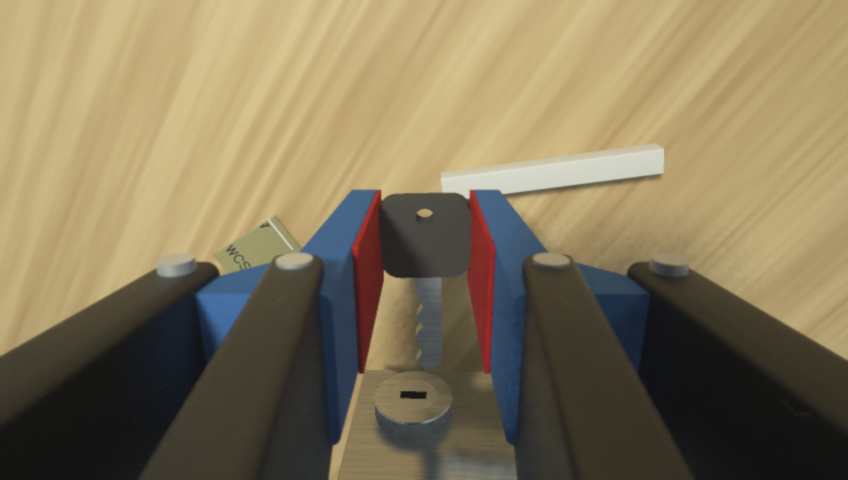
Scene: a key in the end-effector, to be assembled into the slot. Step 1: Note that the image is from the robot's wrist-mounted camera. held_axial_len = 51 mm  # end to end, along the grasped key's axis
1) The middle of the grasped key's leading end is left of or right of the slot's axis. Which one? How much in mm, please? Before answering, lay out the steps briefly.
Leading end at [429, 365], slot at [413, 395]
Gap along the axis ≈ 9.8 mm
Pushed straight in, it lands at [429, 394]
Its miss has a component of 16.1 px right
Scale that way ≈ 3.61 px/mm
Offset = 16.1 / 3.61 = 4.5 mm
Answer: Right, 4.5 mm
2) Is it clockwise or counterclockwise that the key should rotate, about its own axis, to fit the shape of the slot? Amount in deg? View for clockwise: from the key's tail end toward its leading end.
Clockwise, 3°
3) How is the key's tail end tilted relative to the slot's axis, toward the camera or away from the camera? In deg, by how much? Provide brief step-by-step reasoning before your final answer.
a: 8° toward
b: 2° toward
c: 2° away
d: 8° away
If it were straight, the key would be seen about 52° from end-on
It's seen about 44° from end-on
Its tail end leans 52 - 44 = 8° toward the camera, so its leading end points away from the camera
Answer: a
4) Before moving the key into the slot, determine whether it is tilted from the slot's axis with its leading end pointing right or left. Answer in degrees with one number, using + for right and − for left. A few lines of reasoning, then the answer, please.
Leading end at [429, 365]
50 mm back along its center line: [424, 200]
If it were straight, that would be at [427, 188]
The difference has a component of 3.6 px left
At about 4.49 px/mm, that's 3.6 / 4.49 = 0.8 mm
Its tail end leans asin(0.8 / 50) = 1° that way, so its leading end points right
Answer: 1
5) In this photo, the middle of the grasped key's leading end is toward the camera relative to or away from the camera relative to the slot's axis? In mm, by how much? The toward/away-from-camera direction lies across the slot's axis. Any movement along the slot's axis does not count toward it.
0.0 mm
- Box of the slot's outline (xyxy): [399, 391, 426, 399]
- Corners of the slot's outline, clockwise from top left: [400, 391], [426, 391], [426, 399], [399, 398]
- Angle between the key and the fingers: 76°
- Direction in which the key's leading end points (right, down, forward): [0.02, 0.84, 0.53]
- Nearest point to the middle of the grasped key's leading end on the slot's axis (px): [412, 366]
